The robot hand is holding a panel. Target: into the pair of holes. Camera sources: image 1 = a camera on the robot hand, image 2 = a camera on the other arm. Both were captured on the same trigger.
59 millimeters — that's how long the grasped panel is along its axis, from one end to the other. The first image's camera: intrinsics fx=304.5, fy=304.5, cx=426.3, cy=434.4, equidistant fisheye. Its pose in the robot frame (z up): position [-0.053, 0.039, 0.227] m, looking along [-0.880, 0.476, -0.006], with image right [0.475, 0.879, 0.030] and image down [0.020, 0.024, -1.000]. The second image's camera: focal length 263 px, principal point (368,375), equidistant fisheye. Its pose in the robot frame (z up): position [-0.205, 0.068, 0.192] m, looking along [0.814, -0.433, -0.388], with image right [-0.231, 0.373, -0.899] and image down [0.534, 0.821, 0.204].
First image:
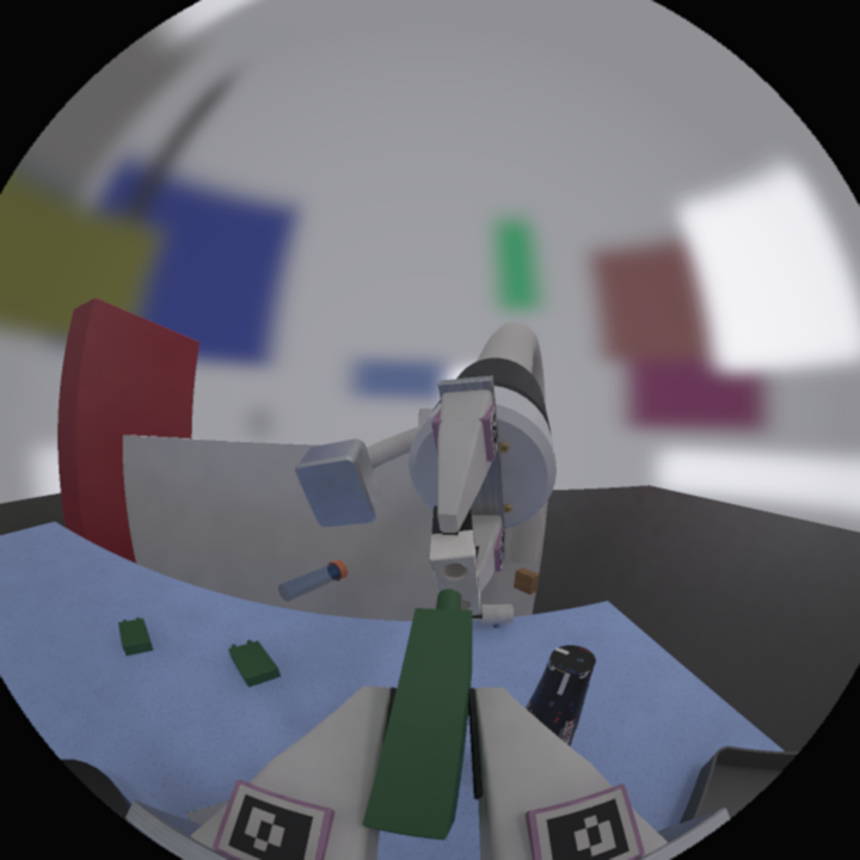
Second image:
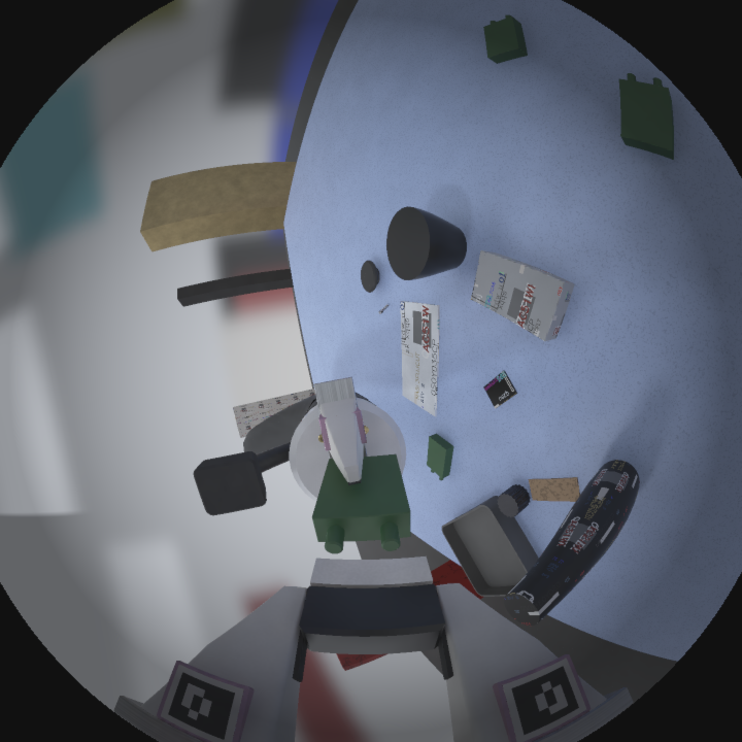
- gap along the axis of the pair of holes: 0.010 m
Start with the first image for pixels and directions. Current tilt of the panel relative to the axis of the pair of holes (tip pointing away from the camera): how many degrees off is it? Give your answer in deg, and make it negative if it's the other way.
0
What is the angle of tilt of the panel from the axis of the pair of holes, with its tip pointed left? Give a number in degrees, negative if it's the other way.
-5
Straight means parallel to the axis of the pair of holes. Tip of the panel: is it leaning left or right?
Right.
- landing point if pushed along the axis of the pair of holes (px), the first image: (451,586)
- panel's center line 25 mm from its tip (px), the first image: (441,694)
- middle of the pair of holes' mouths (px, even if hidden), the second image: (371,572)
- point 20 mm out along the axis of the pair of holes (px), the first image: (459,646)
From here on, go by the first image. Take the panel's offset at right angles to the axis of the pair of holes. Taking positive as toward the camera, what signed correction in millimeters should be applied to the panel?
-3 mm
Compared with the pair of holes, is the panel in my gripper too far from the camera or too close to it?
It's too close to the camera.
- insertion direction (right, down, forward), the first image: [0.06, -0.40, 0.91]
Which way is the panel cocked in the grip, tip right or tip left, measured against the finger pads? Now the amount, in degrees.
right, 7 degrees
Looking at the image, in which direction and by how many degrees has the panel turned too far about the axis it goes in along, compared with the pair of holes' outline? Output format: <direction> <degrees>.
clockwise 4
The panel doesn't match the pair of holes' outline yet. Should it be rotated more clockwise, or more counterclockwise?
It should be rotated more counterclockwise.
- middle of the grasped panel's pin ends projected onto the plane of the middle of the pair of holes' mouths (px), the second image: (361,569)
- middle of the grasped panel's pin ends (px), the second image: (362,548)
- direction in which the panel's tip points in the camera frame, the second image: [0.01, 0.14, -0.99]
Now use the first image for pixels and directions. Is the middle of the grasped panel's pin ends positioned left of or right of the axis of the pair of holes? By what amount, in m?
left, 0.002 m
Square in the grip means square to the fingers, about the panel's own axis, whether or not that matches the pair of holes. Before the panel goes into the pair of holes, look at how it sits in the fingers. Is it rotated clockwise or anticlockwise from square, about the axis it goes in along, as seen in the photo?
It's rotated anticlockwise from square.
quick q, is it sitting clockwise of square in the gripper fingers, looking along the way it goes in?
no
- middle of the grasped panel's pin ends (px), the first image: (451,613)
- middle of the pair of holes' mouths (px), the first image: (458,590)
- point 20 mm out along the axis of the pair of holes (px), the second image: (370,534)
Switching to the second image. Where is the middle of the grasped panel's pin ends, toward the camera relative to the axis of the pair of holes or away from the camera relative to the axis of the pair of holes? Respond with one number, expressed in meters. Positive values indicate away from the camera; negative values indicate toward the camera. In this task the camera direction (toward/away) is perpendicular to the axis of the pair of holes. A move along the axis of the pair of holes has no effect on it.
-0.002
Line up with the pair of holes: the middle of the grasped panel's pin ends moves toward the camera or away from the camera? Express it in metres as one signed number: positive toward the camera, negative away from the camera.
-0.002
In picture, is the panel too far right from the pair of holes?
No
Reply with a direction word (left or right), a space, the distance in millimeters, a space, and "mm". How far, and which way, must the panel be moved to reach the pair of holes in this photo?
right 3 mm
